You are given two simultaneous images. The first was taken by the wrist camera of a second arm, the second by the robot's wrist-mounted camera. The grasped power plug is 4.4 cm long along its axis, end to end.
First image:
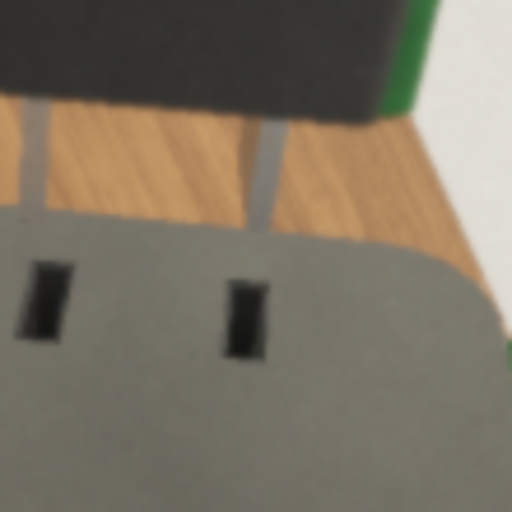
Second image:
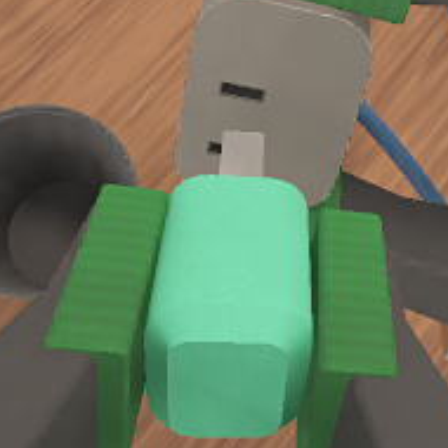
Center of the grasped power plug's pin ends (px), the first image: (144, 194)
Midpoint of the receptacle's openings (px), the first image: (146, 309)
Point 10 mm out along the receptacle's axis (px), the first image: (155, 186)
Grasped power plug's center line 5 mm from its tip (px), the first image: (151, 127)
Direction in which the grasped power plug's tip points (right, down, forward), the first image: [-0.19, 0.74, 0.64]
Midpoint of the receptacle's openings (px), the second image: (235, 123)
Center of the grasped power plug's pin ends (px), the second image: (242, 166)
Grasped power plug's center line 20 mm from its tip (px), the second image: (236, 250)
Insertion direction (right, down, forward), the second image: [-0.03, -0.61, 0.80]
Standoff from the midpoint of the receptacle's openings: 11.0 mm
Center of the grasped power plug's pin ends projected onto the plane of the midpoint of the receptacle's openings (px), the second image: (247, 128)
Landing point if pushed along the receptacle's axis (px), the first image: (134, 332)
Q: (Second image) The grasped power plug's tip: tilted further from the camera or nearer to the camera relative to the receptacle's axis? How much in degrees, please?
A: 1° further
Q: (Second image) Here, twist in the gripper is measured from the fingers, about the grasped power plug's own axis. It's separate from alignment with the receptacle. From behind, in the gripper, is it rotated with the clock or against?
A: against
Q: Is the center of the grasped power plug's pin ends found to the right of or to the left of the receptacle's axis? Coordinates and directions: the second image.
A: Right
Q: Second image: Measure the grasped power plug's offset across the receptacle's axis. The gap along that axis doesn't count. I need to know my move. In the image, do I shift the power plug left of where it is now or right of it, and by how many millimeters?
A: Left of it, 2.1 mm
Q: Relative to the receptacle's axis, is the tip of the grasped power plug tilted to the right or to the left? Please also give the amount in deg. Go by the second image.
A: 2° left
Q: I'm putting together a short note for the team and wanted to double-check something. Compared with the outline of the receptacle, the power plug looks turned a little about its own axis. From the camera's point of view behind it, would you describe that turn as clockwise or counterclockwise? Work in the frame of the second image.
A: Counterclockwise
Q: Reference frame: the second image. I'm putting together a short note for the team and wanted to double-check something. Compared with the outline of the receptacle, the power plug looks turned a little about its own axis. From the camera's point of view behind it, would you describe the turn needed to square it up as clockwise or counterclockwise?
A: Clockwise
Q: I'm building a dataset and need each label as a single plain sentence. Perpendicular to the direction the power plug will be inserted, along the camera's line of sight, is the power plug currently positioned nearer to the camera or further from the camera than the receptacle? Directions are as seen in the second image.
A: It is positioned further from the camera.
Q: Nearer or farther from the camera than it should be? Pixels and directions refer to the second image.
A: farther
